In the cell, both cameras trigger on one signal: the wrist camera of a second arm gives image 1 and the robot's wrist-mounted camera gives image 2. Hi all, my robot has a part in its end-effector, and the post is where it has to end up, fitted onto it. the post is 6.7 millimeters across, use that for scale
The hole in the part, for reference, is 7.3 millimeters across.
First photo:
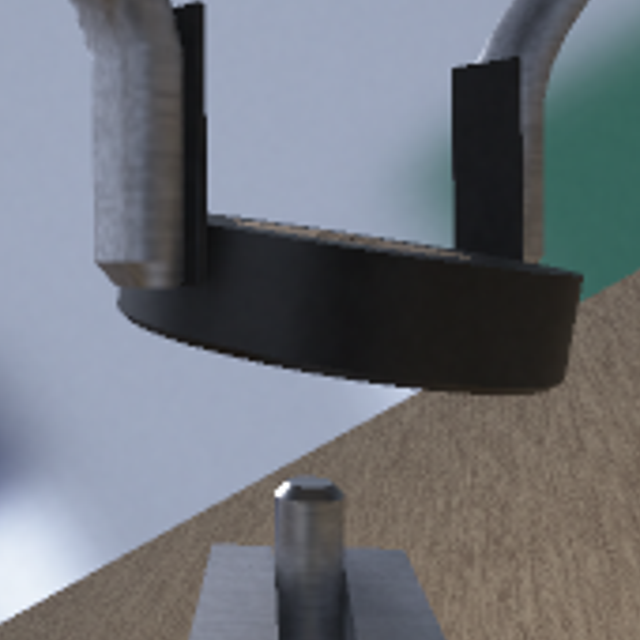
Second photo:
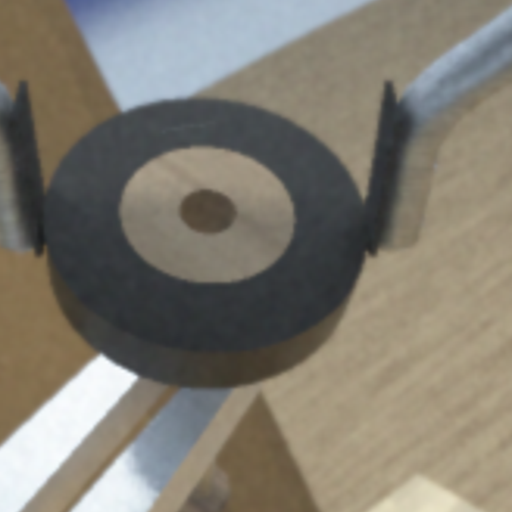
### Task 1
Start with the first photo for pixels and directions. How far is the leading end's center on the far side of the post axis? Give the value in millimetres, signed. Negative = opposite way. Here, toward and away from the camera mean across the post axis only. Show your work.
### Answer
The first photo: leading end at x=332, y=343, post at x=309, y=481
The second photo: leading end at x=201, y=256, post at x=194, y=309
Let g be the gap along the axis, d the offset away from the first photo's camera, and s the offset to the right in the first photo
s ≈ 2.0 mm
In the first photo it looks 12.9 mm out along the axis: 0.97 g + 0.23 d = 12.9
In the second photo it looks 1.1 mm across the axis (right is positive): 0.74 d + 0.68 s = 1.1
Solving: g = 13.4 mm, d = -0.4 mm
=> -0.4

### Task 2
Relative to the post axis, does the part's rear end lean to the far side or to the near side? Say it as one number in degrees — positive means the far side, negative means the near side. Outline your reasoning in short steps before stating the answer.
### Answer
If it were straight, the part would be seen about 84° from end-on
It's seen about 83° from end-on
Its rear end leans 84 - 83 = 1° to the near side, so its leading end points to the far side
=> -1

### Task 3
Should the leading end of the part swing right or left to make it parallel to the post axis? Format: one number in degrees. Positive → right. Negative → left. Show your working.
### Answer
Leading end at x=332, y=343
10 mm back along its center line: x=348, y=238
If it were straight, that would be at x=332, y=237
The difference has a component of 15.9 px right
At about 10.81 px/mm, that's 15.9 / 10.81 = 1.5 mm
Its rear end leans asin(1.5 / 10) = 9° that way, so its leading end points left
=> 9

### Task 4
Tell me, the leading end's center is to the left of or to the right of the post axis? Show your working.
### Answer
Leading end at x=332, y=343, post at x=309, y=481
Gap along the axis ≈ 13.4 mm
Pushed straight on, it lands at x=330, y=483
Its miss has a component of 21.1 px right
Scale that way ≈ 10.65 px/mm
Offset = 21.1 / 10.65 = 2.0 mm
=> Right
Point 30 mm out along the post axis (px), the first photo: x=312, y=166
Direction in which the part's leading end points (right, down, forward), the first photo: [-0.14, 0.99, 0.08]
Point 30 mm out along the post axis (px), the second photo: x=192, y=156
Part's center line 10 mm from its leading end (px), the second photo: x=207, y=211
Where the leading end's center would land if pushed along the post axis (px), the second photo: x=202, y=318
